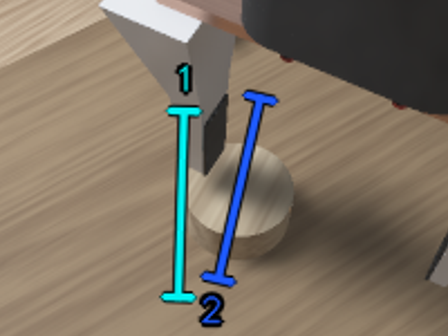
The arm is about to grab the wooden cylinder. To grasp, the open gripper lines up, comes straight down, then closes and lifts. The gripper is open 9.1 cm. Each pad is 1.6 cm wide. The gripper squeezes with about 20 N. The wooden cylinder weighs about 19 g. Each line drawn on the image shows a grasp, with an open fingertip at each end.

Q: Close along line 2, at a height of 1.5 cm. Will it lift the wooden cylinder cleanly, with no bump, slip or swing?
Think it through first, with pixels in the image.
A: Open fingertips: [218, 279] and [260, 98]
Way in: clear.
The fingers overlap it by 0.6 cm from their tips.
Width at the pads: 4.4 cm
Once gripped, the pads press on it head-on.
Weight: about 19 g
Center of mass: [237, 200], 0.0 cm horizontally from the middle of where it's gripped
The pads can hold that.
Answer: Yes.
